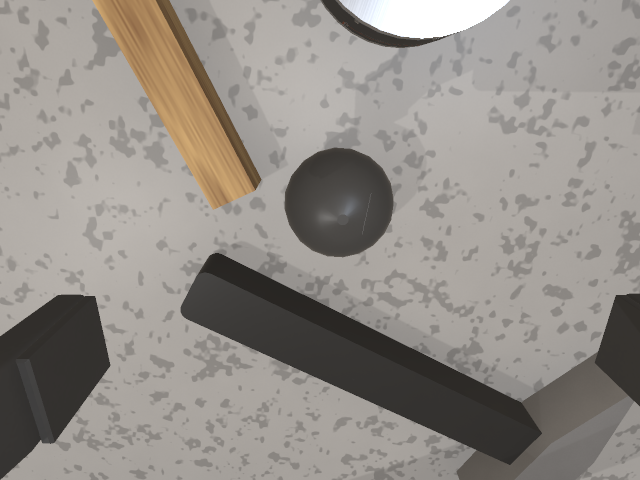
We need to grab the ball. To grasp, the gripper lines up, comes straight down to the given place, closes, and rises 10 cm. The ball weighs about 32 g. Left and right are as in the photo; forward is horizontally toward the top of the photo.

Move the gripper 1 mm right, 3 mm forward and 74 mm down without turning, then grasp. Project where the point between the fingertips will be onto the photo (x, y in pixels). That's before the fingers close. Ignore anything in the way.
(340, 215)

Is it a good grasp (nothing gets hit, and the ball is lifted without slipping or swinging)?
No

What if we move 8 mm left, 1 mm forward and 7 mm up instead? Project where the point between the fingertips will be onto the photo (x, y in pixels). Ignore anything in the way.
(321, 348)

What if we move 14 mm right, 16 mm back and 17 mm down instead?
(399, 342)

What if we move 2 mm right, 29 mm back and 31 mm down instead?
(349, 351)

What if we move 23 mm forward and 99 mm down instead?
(334, 154)

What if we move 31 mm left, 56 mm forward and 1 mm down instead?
(181, 44)

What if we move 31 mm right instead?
(498, 328)

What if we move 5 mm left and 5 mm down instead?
(334, 316)
